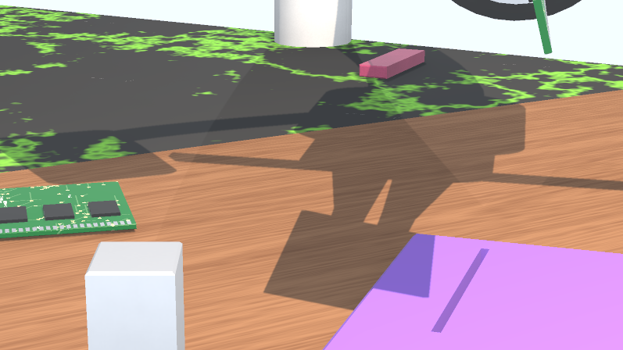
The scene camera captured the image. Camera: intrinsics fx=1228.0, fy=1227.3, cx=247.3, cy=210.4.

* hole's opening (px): [462, 286]
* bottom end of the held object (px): [544, 24]
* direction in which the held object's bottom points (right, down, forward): [0.28, 0.92, 0.28]
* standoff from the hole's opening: 63.6 mm
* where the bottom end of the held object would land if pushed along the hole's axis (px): [529, 286]

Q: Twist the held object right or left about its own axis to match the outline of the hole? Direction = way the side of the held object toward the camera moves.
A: left

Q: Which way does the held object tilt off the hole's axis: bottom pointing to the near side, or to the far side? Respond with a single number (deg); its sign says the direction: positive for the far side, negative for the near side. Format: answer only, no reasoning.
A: +4

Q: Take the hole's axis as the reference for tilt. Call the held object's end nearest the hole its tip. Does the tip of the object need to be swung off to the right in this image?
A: No.

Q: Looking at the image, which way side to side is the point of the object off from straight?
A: Right

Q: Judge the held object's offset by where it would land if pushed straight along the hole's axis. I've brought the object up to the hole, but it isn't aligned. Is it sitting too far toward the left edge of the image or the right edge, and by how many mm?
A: The right edge, 15.8 mm
